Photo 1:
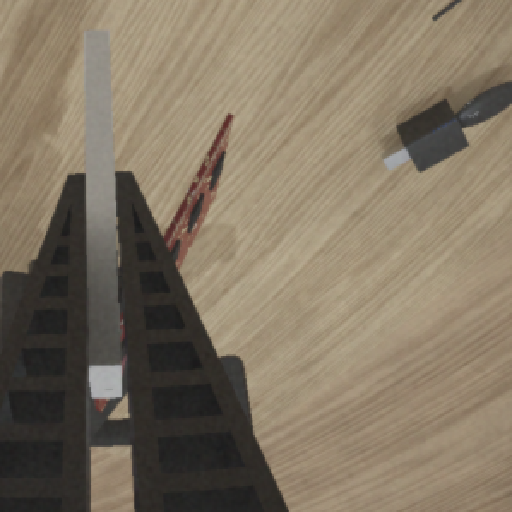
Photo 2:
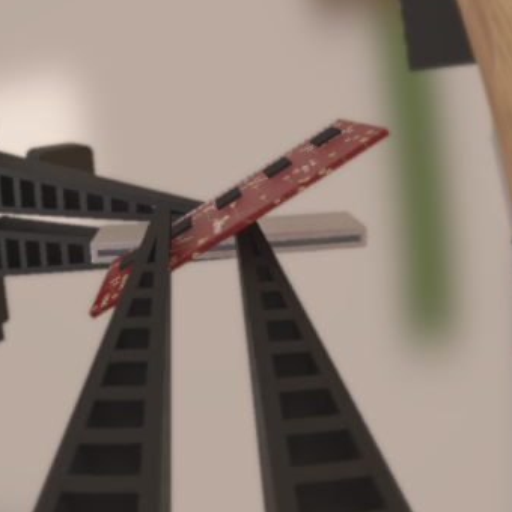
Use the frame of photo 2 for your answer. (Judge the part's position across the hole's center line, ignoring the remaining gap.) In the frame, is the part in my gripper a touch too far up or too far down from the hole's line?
up
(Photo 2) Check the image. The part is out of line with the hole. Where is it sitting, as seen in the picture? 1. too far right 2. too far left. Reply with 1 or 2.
2
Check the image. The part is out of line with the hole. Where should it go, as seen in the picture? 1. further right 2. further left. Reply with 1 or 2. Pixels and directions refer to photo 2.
1
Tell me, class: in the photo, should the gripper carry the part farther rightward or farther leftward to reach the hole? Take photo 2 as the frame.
It should carry it farther rightward.
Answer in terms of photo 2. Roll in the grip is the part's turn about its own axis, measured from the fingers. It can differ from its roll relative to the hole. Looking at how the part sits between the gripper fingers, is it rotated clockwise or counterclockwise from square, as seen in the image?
Counterclockwise
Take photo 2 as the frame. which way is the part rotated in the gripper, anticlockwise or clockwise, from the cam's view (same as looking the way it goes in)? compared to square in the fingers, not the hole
anticlockwise
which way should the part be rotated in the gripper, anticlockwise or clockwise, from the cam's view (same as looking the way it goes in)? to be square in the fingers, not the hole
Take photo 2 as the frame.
clockwise
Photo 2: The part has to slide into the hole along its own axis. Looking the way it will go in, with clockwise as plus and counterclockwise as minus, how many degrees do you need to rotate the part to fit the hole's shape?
+29.2°
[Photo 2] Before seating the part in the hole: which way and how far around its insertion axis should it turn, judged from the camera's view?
clockwise 29.2°
